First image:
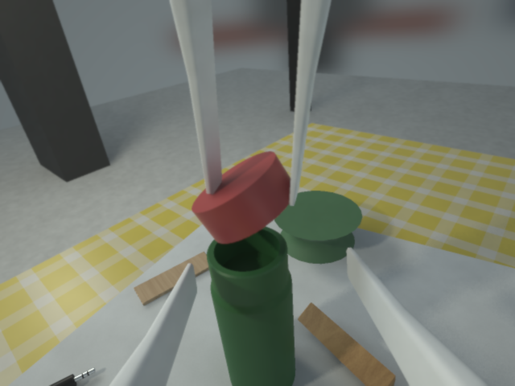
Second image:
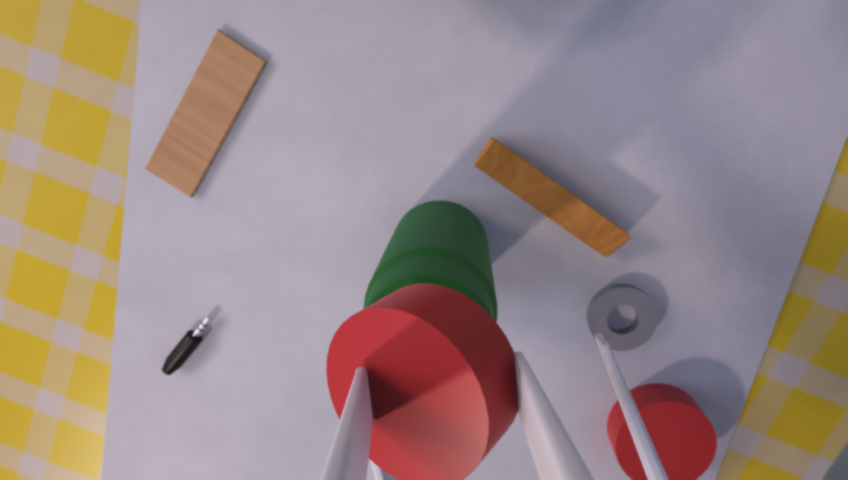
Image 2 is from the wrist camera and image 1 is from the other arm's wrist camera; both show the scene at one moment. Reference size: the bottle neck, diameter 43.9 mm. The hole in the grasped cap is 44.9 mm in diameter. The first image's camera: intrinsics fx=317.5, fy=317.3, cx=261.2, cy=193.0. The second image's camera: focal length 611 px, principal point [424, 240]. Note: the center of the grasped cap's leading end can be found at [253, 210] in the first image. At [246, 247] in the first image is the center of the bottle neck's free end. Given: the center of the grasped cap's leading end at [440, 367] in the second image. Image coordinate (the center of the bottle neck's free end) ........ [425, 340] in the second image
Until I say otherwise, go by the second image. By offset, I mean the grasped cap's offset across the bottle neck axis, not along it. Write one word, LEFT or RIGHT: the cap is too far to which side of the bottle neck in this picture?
RIGHT
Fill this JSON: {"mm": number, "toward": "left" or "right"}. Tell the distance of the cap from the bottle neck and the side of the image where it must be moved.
{"mm": 5, "toward": "left"}
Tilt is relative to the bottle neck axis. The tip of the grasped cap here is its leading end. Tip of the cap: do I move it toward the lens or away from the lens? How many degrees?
Away from the lens, 7°
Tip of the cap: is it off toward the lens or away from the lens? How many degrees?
Toward the lens, 7°
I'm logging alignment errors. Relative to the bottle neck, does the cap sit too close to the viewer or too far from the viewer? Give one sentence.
It sits too close to the viewer.
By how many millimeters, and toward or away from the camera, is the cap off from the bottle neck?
3 mm toward the camera.
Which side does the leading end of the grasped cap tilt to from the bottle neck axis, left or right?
Right
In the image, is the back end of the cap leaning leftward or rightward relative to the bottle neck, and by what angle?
Leftward, 28°
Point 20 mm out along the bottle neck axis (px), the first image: [242, 217]
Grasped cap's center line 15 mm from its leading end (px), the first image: [237, 186]
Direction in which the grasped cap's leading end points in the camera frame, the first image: [0.53, 0.78, 0.33]
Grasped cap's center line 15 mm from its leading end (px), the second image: [409, 392]
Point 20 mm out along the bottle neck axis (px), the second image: [421, 369]
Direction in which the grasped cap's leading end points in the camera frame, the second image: [0.53, -0.26, 0.81]
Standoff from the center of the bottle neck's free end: 24 mm
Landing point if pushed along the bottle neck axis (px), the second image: [442, 333]
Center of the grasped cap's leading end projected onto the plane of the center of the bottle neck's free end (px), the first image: [257, 246]
